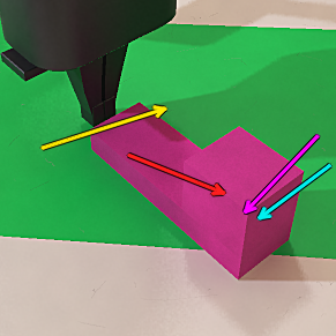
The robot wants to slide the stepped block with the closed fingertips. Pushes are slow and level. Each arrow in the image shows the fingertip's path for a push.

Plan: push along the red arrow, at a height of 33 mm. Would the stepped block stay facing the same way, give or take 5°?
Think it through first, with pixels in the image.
The push goes from (129, 155) to (223, 192).
In the image, it goes mostly right.
The center of mass is at (205, 185). Projected to the push's height, it's at (207, 165).
The push's line passes below the center of mass.
Pushing right, below the center of mass, turns it counterclockwise.
Answer: No
